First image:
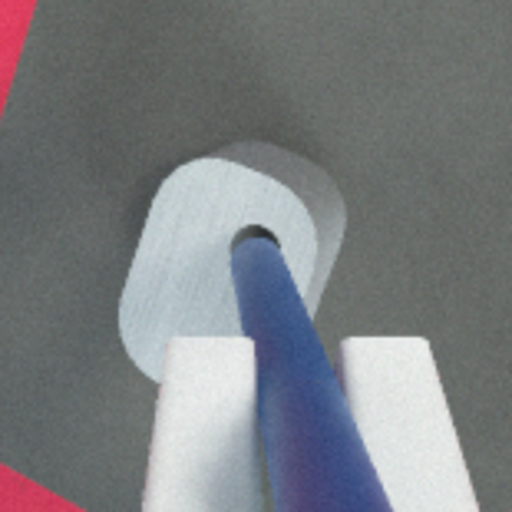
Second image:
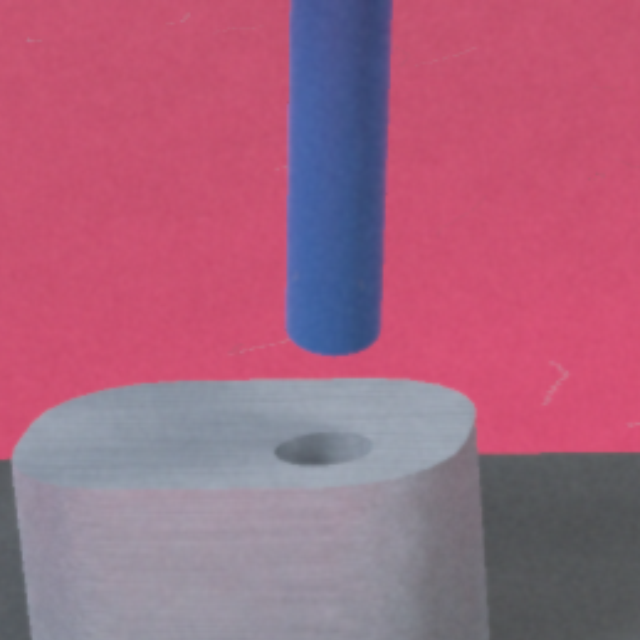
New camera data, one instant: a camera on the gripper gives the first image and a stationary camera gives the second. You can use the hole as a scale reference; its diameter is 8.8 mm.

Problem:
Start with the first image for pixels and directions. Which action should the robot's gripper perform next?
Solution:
Swing the held item's tail end 20° to the left, pivoting on its tip. Move the held item 3.8 mm to the left and 1.1 mm toward the bottom of the picture. Then guide it straight in.
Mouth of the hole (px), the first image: (255, 251)
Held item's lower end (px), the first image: (257, 264)
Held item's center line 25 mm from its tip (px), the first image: (270, 307)
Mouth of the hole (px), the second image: (324, 448)
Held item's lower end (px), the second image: (333, 327)
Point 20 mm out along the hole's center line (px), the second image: (306, 228)
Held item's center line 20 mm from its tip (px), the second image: (338, 130)
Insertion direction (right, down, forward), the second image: [0.07, 0.91, 0.40]
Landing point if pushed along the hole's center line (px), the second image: (343, 461)
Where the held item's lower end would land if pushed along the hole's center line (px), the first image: (278, 246)
